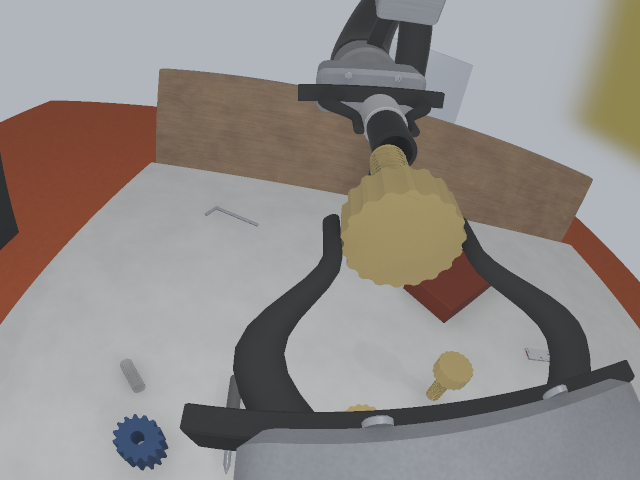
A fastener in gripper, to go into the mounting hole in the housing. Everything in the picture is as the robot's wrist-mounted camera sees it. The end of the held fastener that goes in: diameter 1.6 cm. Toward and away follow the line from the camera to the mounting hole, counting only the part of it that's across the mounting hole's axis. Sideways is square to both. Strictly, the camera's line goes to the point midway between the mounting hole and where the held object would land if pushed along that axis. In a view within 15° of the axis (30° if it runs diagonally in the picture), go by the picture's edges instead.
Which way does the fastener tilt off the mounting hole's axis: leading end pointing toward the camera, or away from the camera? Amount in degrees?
away, 1 degree

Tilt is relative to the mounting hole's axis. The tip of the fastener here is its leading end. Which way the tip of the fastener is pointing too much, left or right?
It points too much to the right.

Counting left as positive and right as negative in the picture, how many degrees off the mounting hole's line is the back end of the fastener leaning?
2°

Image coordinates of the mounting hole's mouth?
[395, 152]

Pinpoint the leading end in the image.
[387, 160]

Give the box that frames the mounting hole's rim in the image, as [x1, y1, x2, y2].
[377, 136, 413, 168]

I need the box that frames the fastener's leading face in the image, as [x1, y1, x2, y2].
[370, 145, 404, 174]

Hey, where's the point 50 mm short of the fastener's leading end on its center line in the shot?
[402, 236]

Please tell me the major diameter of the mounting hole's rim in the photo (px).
36 px

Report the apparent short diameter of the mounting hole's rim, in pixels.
32 px

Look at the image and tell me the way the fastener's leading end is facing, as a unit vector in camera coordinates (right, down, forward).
[0.06, -0.63, 0.77]

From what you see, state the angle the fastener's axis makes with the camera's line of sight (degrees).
28 degrees

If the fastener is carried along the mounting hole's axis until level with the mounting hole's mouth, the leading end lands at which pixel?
[385, 152]

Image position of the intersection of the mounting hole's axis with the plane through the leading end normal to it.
[398, 160]
